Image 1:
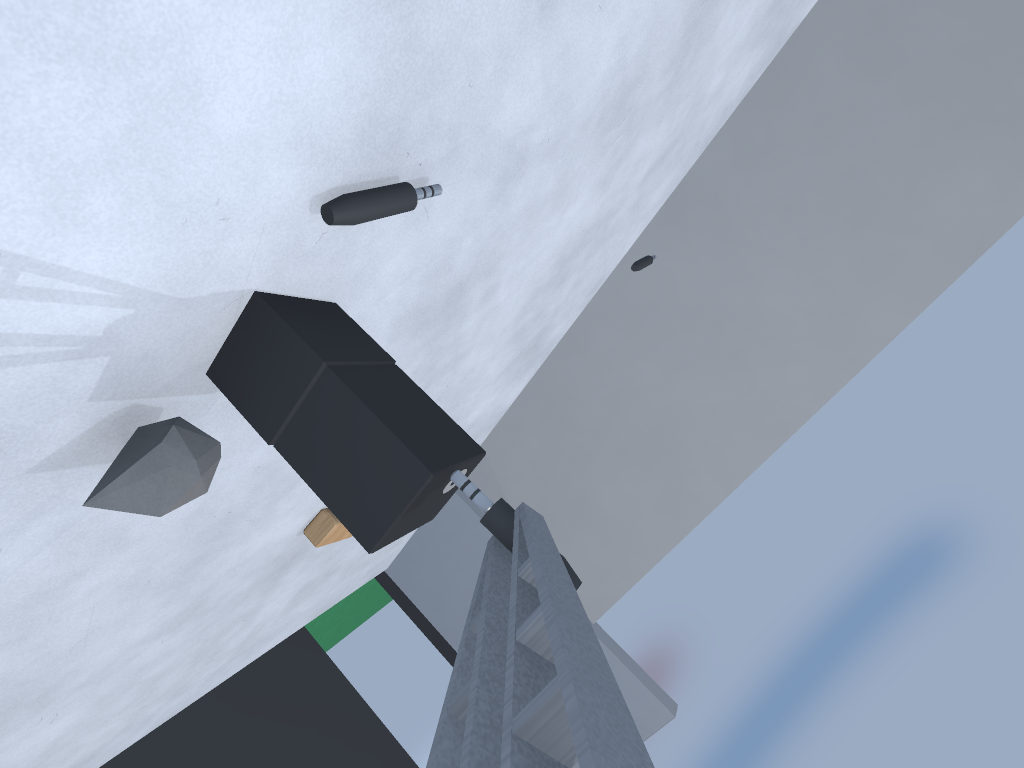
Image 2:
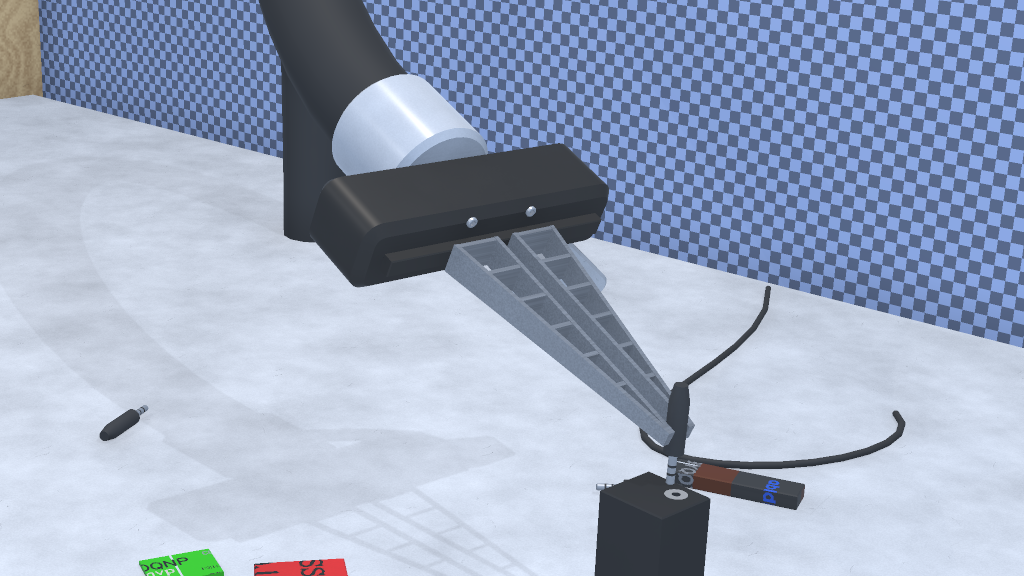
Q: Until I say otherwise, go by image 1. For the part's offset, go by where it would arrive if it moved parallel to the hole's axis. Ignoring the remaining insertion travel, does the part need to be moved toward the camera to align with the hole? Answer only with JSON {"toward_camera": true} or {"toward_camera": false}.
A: {"toward_camera": false}

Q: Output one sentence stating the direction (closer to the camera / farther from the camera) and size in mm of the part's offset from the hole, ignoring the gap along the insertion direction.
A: The part is 9.6 mm closer to the camera.
